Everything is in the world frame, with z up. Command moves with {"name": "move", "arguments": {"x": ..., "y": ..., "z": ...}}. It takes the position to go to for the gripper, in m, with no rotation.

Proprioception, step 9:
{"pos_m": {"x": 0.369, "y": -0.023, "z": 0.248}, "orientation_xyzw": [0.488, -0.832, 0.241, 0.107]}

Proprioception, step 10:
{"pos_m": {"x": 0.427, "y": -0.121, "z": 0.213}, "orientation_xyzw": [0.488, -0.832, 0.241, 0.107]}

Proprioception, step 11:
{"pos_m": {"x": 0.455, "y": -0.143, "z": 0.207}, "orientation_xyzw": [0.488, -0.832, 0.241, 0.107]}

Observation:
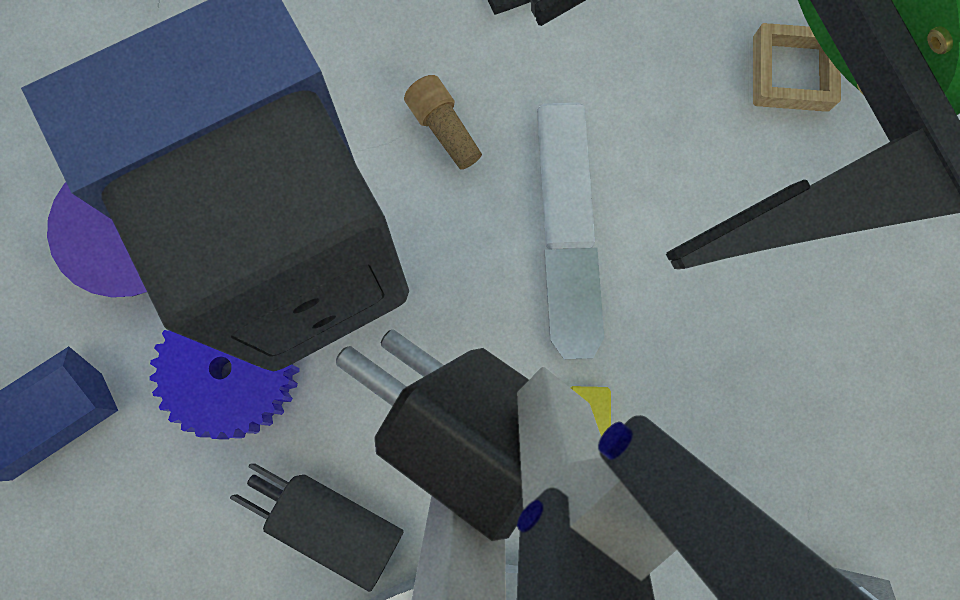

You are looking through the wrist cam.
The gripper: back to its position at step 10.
{"name": "move", "arguments": {"x": 0.427, "y": -0.121, "z": 0.213}}
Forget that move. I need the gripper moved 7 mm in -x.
{"name": "move", "arguments": {"x": 0.448, "y": -0.143, "z": 0.207}}
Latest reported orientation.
[0.488, -0.832, 0.241, 0.107]
